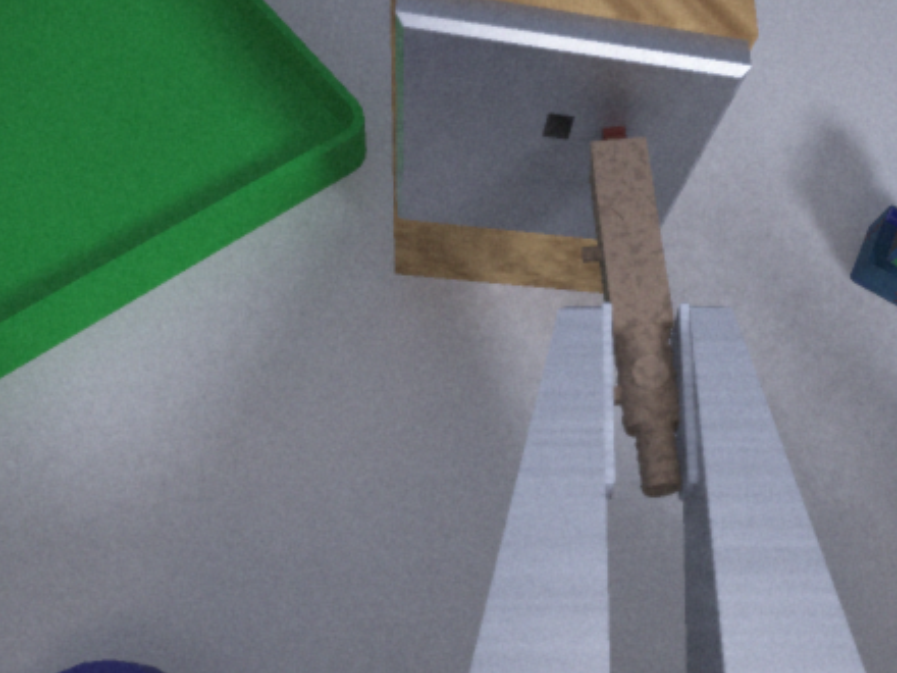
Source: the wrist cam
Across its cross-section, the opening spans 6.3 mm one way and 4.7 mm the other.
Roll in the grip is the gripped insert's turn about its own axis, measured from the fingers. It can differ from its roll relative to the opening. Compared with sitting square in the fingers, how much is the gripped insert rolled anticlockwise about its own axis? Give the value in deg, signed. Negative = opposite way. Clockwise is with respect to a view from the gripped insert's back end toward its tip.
0

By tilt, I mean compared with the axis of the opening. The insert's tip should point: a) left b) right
b

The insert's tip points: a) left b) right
a

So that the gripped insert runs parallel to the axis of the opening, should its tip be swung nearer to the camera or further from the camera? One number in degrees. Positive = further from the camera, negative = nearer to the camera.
+1

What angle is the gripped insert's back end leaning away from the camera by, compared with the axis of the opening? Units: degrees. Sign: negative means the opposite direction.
+1

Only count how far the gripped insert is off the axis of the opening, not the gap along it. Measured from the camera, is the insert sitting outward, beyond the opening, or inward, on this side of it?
Outward

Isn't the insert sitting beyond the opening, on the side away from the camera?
Yes

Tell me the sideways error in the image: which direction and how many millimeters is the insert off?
Right, 9.6 mm

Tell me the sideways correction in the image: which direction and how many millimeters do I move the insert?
Left, 9.6 mm

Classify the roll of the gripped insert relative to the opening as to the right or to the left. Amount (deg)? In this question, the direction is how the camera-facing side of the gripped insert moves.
Left, 12°
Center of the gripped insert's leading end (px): (613, 136)
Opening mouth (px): (558, 126)
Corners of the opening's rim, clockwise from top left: (548, 112), (575, 116), (568, 139), (542, 136)
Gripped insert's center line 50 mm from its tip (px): (650, 404)
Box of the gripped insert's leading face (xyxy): [601, 125, 624, 146]
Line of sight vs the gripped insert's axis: 53°
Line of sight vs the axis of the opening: 51°
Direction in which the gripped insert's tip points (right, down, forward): [-0.10, -0.93, 0.35]
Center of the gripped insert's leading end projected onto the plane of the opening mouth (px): (613, 134)
